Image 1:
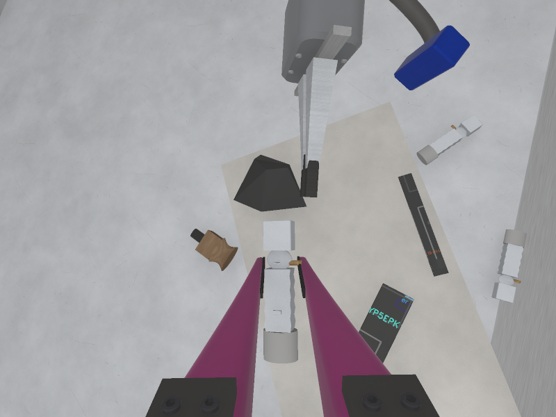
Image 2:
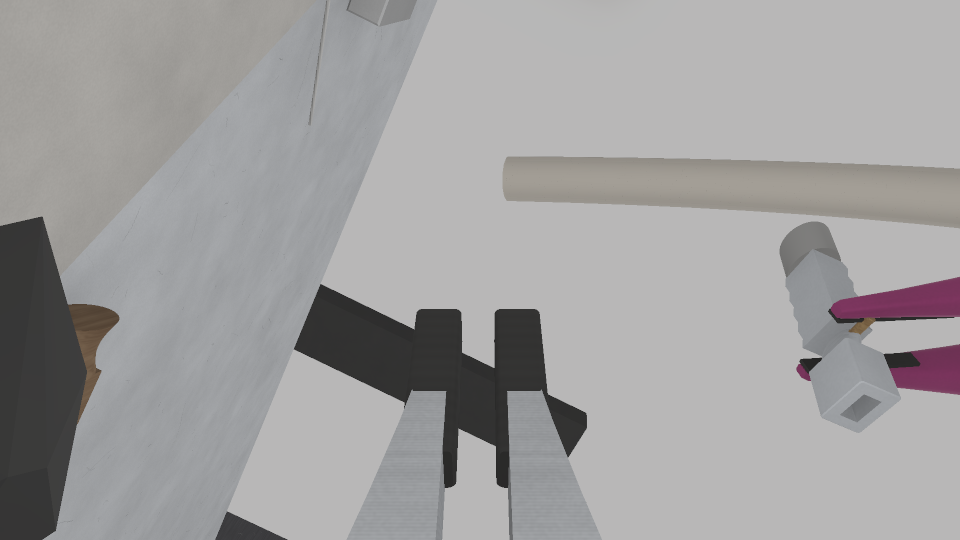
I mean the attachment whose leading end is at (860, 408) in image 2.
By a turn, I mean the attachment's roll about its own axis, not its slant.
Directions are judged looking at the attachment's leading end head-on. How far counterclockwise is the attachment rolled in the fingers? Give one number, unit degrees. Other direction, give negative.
-14.6
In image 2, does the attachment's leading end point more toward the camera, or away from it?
toward
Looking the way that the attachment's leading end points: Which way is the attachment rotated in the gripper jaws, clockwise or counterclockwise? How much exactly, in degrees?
counterclockwise, 14.6°
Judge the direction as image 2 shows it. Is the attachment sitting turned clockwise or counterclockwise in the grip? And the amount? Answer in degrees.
clockwise, 14.6°
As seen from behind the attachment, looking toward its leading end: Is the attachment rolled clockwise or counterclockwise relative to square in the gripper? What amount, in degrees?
counterclockwise, 14.6°
